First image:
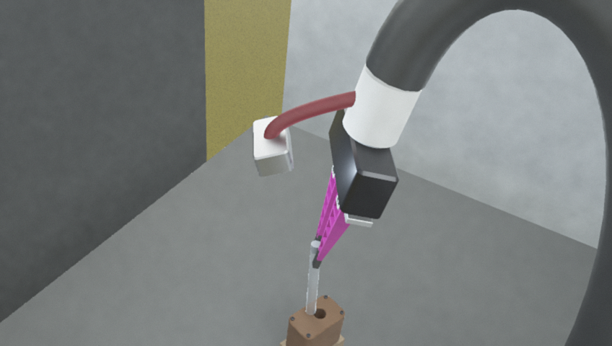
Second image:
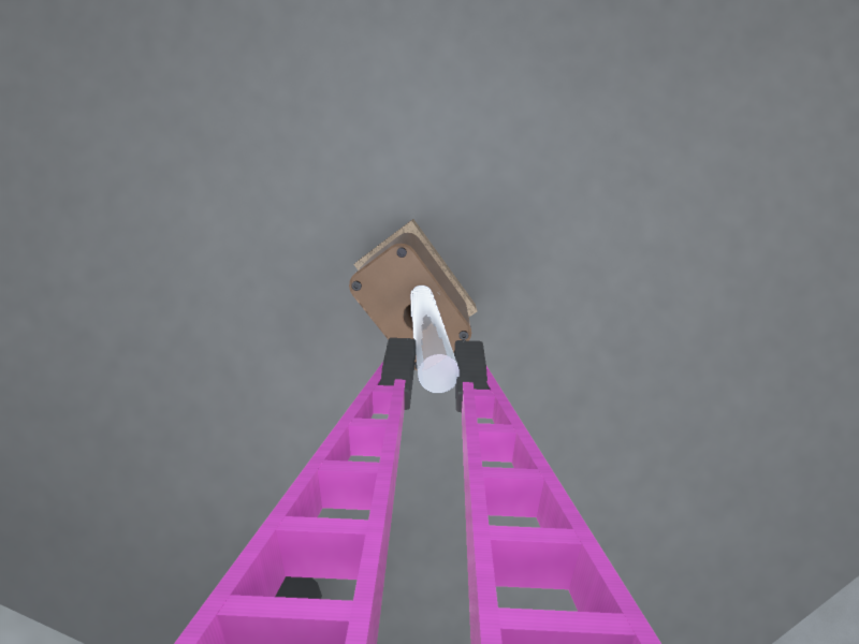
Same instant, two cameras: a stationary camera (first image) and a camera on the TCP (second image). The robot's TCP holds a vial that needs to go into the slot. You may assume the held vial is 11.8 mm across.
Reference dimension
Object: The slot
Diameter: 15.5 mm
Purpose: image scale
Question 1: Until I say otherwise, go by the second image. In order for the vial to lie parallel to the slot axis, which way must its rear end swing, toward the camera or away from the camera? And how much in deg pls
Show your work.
If it were straight, the vial would be seen about 14° from end-on
It's seen about 12° from end-on
Its rear end leans 14 - 12 = 2° toward the camera, so its tip points away from the camera
=> Away, 2°

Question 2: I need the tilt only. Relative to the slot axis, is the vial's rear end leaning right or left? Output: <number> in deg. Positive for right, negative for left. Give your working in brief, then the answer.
Tip at (421, 296)
50 mm back along its center line: (427, 321)
If it were straight, that would be at (416, 326)
The difference has a component of 9.8 px right
At about 2.46 px/mm, that's 9.8 / 2.46 = 4.0 mm
Its rear end leans asin(4.0 / 50) = 5° that way, so its tip points left
=> 5

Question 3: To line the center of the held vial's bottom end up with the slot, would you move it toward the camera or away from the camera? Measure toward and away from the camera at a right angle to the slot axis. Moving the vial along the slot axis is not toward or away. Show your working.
The second image: tip at (421, 296), slot at (417, 316)
The first image: tip at (310, 311), slot at (319, 313)
Let g be the gap along the axis, d the offset away from the second image's camera, and s the offset to the right in the second image
s ≈ 0.0 mm
In the second image it looks -10.6 mm out along the axis: 0.29 g + 0.96 d = -10.6
In the first image it looks -0.3 mm out along the axis: 0.61 g + 0.06 d + 0.79 s = -0.3
Solving: g = 0.6 mm, d = -11.2 mm
=> Away

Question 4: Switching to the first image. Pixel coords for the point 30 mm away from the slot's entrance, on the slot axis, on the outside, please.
(322, 297)

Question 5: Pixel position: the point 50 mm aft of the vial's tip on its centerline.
(313, 281)

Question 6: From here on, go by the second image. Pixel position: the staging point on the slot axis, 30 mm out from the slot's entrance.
(414, 335)

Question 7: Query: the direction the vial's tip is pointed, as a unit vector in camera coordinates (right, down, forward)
[-0.06, -0.26, 0.96]

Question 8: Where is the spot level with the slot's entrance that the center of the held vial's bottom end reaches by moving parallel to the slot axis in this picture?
(421, 295)

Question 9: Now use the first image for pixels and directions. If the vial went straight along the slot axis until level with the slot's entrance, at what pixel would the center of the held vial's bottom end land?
(310, 312)
